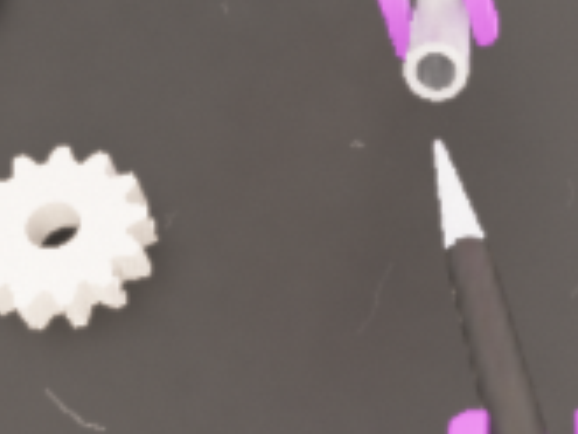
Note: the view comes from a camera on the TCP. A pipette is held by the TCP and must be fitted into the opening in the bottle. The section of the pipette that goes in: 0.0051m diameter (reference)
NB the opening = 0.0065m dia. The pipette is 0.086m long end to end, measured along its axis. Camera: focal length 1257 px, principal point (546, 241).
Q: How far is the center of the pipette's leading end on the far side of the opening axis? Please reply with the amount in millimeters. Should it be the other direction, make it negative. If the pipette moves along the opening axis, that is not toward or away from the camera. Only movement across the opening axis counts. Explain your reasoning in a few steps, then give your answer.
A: Leading end at (437, 144), opening at (435, 71)
Gap along the axis ≈ 16.0 mm
Pushed straight in, it lands at (443, 94)
Its miss has a component of 21.5 px farther from the camera
Scale that way ≈ 5.89 px/mm
Offset = 21.5 / 5.89 = 3.7 mm
Answer: +3.7

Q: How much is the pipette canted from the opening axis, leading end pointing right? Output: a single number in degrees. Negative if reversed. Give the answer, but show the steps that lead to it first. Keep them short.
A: Leading end at (437, 144)
50 mm back along its center line: (494, 351)
If it were straight, that would be at (415, 362)
The difference has a component of 77.9 px right
At about 9.07 px/mm, that's 77.9 / 9.07 = 8.6 mm
Its back end leans asin(8.6 / 50) = 10° that way, so its leading end points left
Answer: -10

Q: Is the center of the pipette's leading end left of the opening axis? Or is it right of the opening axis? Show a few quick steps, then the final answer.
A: Leading end at (437, 144), opening at (435, 71)
Gap along the axis ≈ 16.0 mm
Pushed straight in, it lands at (443, 94)
Its miss has a component of 9.6 px right
Scale that way ≈ 6.55 px/mm
Offset = 9.6 / 6.55 = 1.5 mm
Answer: right

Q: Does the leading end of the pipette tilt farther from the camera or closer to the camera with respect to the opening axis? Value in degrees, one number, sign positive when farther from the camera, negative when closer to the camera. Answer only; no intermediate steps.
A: +2

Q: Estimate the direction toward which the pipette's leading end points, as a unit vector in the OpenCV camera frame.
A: [-0.20, -0.52, 0.83]

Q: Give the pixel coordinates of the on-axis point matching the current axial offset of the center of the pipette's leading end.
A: (430, 120)
